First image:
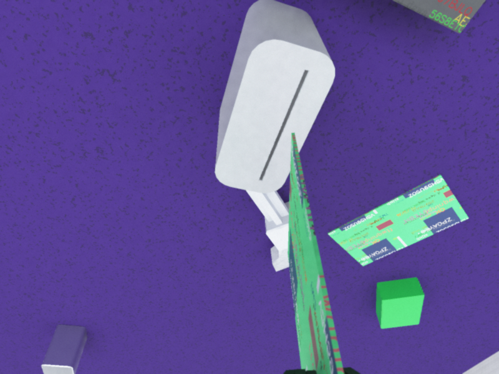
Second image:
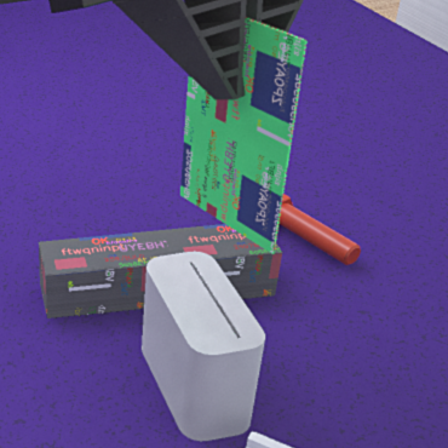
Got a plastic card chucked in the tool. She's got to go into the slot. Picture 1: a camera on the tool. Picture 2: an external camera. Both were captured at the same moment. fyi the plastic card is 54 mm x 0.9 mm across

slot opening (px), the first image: (280, 131)
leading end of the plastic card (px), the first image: (290, 202)
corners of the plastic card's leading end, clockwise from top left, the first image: (291, 136), (294, 136), (290, 251), (287, 251)
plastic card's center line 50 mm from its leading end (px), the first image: (313, 355)
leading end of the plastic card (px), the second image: (224, 222)
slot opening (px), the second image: (213, 297)
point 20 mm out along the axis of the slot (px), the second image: (218, 260)
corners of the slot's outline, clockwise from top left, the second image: (190, 262), (193, 262), (240, 335), (236, 336)
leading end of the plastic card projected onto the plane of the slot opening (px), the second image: (215, 298)
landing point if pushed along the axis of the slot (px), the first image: (280, 134)

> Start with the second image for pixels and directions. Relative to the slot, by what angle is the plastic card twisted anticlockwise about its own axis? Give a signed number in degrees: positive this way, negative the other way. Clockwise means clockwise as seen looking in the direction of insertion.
19.7

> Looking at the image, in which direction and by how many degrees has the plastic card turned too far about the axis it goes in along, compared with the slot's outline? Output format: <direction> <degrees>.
counterclockwise 19.7

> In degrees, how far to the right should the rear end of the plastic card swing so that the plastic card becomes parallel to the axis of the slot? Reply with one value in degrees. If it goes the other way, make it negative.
0.6
